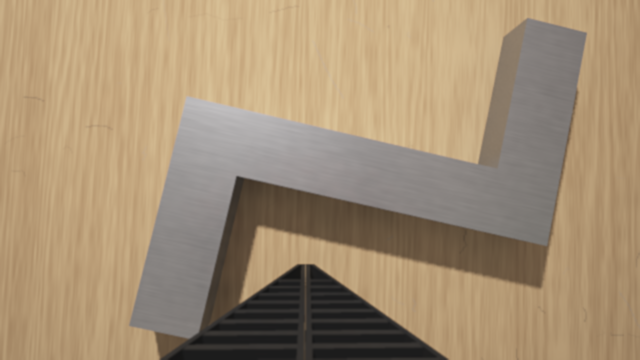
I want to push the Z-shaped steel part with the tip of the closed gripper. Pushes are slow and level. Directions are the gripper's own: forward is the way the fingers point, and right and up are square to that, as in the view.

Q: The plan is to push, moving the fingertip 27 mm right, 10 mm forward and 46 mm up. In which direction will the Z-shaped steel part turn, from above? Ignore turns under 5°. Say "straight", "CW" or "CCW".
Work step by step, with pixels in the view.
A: The push goes from (305, 275) to (372, 160).
In the view, it goes mostly up.
The center of mass is at (365, 173).
The push's line passes through the center of mass.
Pushing up, through the center of mass, slides it with almost no turn.
Answer: straight

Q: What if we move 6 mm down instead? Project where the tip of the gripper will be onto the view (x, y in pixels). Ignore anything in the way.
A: (305, 289)

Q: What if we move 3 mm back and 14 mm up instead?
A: (305, 244)

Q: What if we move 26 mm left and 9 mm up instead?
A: (238, 252)

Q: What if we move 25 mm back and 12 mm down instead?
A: (304, 344)

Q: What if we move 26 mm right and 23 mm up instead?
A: (371, 221)

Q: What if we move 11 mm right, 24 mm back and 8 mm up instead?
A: (337, 286)

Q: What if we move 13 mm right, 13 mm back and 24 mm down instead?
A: (338, 352)
